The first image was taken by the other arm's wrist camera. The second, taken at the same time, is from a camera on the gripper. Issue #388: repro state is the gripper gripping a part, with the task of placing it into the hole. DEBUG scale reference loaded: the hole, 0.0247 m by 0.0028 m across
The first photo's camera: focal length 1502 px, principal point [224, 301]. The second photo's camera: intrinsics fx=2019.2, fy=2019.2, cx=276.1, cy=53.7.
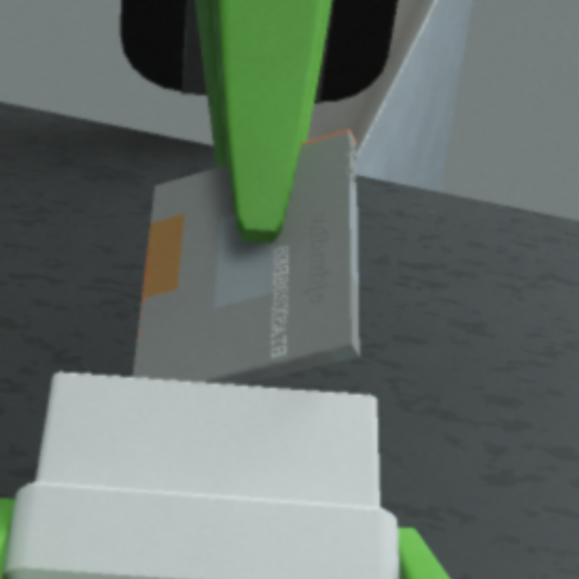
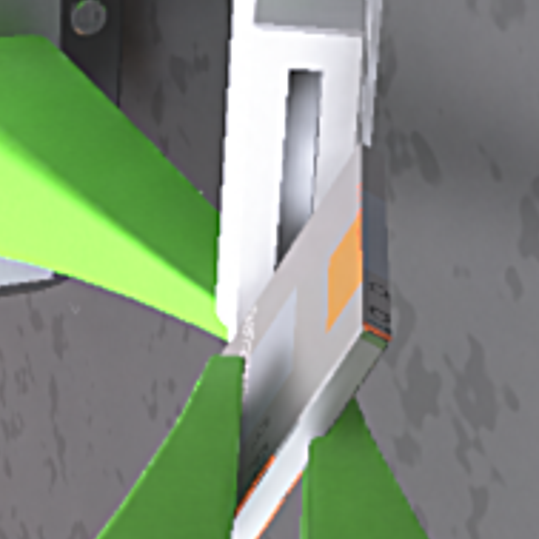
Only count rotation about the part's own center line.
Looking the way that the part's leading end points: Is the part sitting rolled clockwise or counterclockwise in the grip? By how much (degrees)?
Clockwise, 27°

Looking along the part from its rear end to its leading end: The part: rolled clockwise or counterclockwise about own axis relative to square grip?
Clockwise

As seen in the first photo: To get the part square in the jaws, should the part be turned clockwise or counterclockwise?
Clockwise

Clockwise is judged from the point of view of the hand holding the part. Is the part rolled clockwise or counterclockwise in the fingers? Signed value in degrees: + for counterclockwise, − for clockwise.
-27
